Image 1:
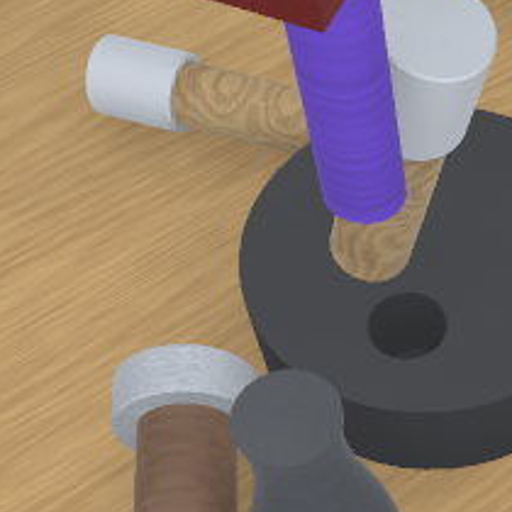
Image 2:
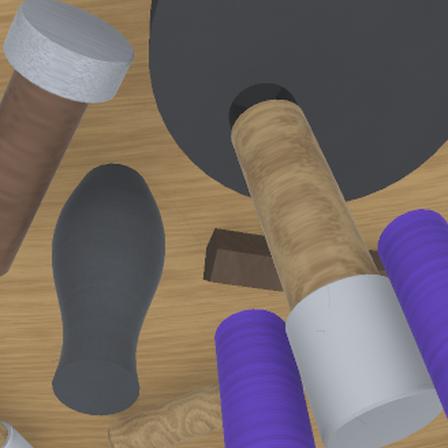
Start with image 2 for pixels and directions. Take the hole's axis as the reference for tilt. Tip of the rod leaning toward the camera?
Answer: Yes

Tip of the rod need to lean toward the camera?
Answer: No

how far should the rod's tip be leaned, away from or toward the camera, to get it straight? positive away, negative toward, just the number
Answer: +16°

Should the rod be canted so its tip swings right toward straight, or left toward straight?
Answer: Right

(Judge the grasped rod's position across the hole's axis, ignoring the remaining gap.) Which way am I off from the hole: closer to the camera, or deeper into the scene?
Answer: Closer to the camera.

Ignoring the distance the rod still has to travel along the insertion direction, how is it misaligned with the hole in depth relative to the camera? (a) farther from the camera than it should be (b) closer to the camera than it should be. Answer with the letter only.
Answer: b
